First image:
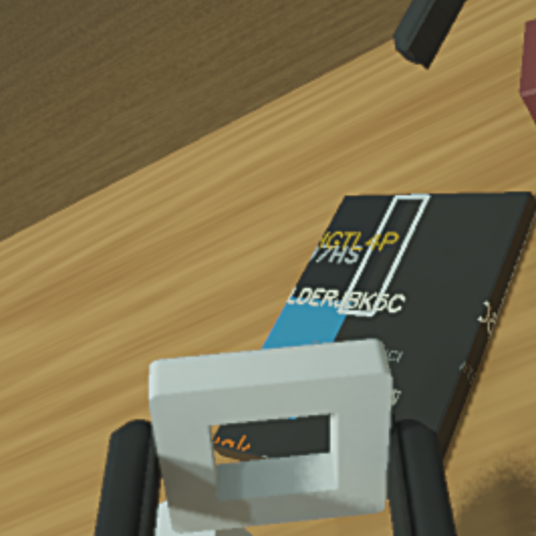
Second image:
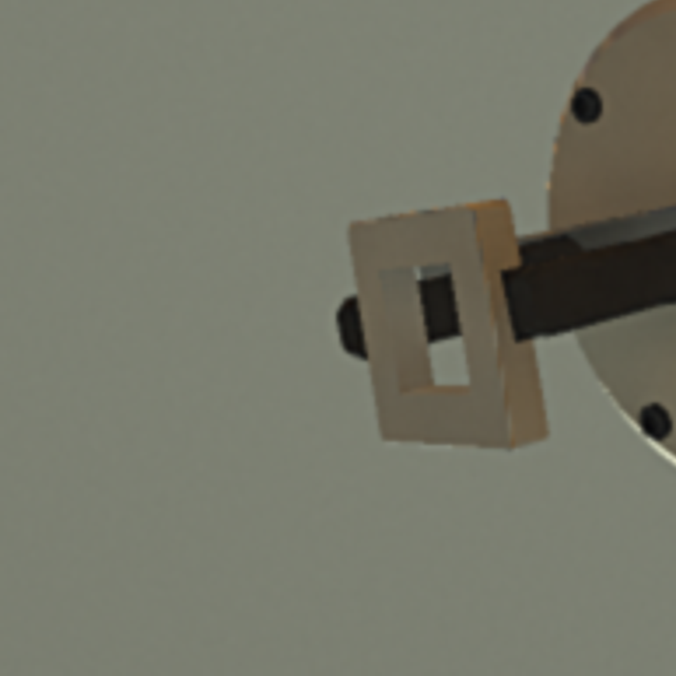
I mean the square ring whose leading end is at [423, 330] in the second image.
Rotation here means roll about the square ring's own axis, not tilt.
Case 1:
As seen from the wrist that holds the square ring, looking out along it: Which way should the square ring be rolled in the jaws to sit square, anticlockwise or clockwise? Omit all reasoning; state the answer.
Clockwise
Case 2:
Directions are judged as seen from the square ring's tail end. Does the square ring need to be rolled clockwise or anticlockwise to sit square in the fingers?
Clockwise
